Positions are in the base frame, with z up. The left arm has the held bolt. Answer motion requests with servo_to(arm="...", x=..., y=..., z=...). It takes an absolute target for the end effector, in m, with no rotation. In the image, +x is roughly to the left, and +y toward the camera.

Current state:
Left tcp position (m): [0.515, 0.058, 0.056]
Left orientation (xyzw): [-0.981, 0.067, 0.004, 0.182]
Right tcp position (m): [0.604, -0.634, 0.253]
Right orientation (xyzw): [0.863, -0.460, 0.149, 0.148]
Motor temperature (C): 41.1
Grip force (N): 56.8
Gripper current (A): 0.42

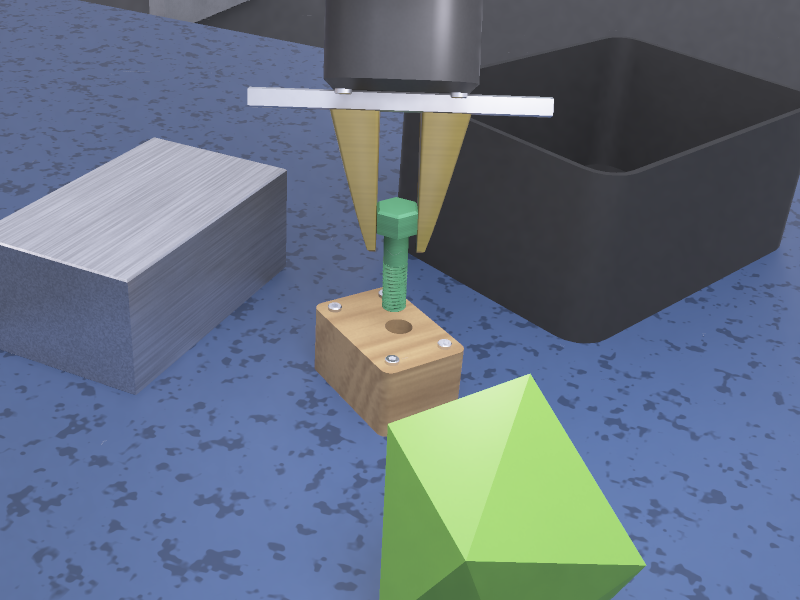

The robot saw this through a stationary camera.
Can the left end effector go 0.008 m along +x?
servo_to(arm="left", x=0.523, y=0.058, z=0.056)

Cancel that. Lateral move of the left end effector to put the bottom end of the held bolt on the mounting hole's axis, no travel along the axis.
servo_to(arm="left", x=0.512, y=0.054, z=0.056)
